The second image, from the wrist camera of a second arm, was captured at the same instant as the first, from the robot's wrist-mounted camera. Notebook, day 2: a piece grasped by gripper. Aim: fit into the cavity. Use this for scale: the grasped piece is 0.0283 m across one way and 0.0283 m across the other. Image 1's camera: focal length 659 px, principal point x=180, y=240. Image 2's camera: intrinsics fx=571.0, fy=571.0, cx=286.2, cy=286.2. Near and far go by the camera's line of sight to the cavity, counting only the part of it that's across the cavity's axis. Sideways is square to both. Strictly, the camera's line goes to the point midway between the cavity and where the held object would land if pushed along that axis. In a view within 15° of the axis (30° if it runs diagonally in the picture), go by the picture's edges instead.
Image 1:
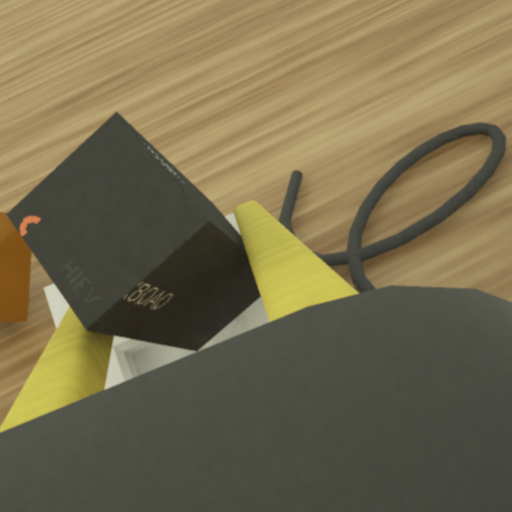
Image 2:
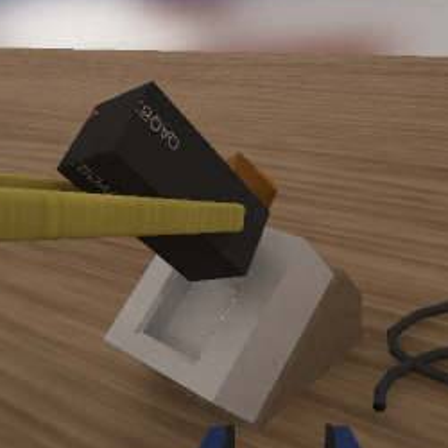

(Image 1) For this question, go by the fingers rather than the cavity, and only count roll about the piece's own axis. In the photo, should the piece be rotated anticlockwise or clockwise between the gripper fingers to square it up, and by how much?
It should be rotated 17.1° clockwise between the fingers.
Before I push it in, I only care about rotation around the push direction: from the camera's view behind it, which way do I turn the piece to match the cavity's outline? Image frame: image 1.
Clockwise
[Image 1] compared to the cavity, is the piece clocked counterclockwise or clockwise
counterclockwise
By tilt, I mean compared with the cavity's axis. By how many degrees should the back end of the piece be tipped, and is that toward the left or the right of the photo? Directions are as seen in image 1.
11.1°, toward the right.
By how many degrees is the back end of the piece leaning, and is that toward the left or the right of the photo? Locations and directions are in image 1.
11.1°, toward the left.
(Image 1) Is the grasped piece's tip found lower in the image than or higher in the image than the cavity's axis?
Higher
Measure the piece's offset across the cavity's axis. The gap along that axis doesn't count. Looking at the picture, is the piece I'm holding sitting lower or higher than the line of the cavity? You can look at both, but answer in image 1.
higher
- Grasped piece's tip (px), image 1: x=205, y=275
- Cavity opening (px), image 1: x=197, y=386
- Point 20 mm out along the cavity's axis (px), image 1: x=188, y=385
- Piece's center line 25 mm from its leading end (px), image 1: x=173, y=257
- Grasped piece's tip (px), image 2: x=229, y=247
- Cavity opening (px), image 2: x=187, y=307
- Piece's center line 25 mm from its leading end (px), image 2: x=186, y=205
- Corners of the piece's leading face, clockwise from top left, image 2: x=215, y=222, x=270, y=212, x=246, y=276, x=190, y=282
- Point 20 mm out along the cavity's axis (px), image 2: x=155, y=285
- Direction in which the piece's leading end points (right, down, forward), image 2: [0.54, 0.54, 0.65]
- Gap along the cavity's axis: 10.4 mm
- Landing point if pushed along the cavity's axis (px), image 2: x=243, y=260
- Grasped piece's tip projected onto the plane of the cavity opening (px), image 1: x=208, y=282
